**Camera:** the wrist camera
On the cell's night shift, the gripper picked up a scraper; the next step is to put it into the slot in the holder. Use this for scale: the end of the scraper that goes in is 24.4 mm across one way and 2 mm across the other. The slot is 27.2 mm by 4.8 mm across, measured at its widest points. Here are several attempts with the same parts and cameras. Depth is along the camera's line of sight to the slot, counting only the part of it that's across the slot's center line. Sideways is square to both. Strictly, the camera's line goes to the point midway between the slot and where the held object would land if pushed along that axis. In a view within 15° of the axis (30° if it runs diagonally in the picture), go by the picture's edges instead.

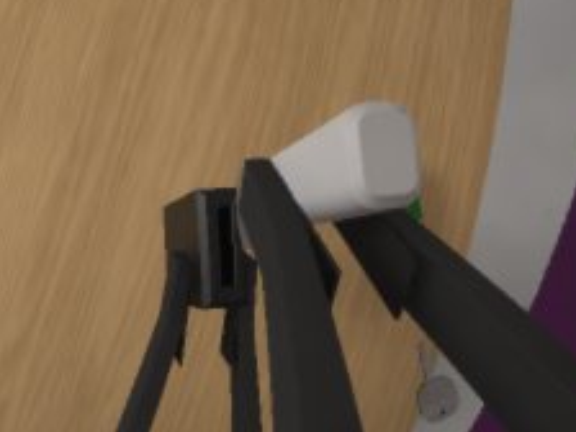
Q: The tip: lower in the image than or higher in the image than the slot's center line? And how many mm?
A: 10.2 mm higher
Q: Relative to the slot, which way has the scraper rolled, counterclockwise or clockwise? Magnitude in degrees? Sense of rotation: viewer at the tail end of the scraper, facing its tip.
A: 0 degrees
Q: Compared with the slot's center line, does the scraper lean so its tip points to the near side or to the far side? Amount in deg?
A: 4 degrees to the far side
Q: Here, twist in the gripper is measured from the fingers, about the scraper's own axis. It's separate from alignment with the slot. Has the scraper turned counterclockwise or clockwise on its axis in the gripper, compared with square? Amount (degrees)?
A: 0 degrees
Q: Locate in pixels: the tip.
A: (238, 211)
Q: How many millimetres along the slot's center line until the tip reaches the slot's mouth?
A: Unclear at this size: about 8 to 31 mm. A closer look would help.

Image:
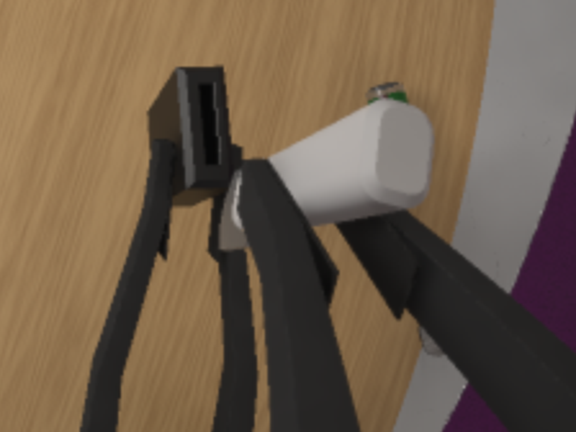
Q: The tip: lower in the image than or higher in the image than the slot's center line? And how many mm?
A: 27.1 mm lower
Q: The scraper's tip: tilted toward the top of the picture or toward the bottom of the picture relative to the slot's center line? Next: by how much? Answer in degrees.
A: 0 degrees
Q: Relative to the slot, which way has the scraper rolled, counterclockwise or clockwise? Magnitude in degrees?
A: 15 degrees clockwise
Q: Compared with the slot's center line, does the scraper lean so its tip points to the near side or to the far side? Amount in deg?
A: 0 degrees
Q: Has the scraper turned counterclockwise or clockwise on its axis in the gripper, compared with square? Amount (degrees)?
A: 15 degrees clockwise
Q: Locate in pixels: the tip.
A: (223, 213)
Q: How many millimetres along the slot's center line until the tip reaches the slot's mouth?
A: Unclear at this size: about 0 to 18 mm. A closer look would help.

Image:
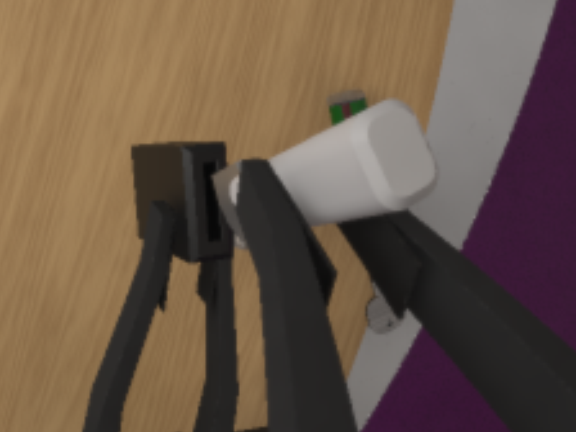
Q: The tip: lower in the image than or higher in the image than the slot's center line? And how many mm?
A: 2.5 mm lower
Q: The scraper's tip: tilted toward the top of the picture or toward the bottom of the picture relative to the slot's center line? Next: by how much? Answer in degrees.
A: 9 degrees down
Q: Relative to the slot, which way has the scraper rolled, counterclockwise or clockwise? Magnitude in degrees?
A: 18 degrees counterclockwise
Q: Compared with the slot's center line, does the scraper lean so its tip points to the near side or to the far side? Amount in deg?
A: 10 degrees to the far side
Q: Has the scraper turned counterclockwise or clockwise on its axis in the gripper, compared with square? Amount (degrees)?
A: 22 degrees counterclockwise
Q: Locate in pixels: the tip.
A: (224, 212)
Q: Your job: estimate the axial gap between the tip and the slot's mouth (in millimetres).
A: 16.8

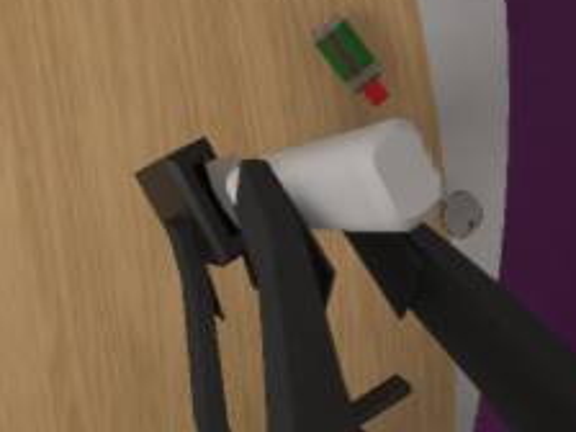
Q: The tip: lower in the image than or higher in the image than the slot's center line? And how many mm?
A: 0.2 mm higher
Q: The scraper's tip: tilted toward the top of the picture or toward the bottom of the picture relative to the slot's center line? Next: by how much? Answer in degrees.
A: 0 degrees
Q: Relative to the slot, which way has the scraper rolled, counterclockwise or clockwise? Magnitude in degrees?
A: 0 degrees
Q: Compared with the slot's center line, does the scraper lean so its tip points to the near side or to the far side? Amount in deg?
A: 0 degrees
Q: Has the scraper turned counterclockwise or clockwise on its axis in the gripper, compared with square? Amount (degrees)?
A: 27 degrees counterclockwise
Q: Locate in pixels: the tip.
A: (220, 198)
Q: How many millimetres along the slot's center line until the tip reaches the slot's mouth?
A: Unclear at this size: about 1 to 23 mm. A closer look would help.

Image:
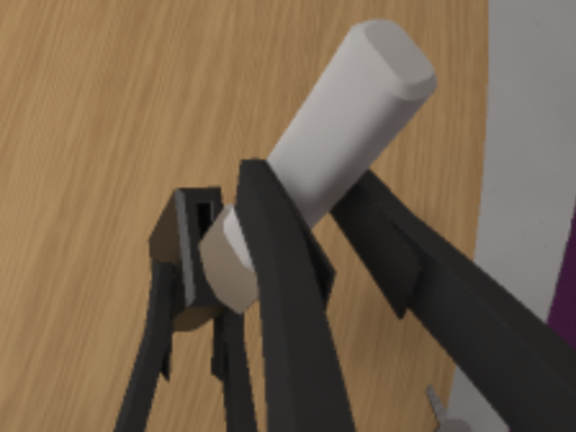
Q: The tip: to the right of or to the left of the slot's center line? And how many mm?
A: 2.0 mm left
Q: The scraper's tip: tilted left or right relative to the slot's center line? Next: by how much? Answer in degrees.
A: 5 degrees left
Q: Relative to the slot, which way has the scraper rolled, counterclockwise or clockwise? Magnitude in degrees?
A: 22 degrees counterclockwise
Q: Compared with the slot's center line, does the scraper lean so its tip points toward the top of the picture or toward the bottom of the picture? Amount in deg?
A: 10 degrees down
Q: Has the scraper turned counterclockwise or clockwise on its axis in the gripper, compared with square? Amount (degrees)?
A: 23 degrees counterclockwise
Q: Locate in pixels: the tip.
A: (213, 287)
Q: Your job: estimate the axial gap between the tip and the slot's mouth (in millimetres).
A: 10.7
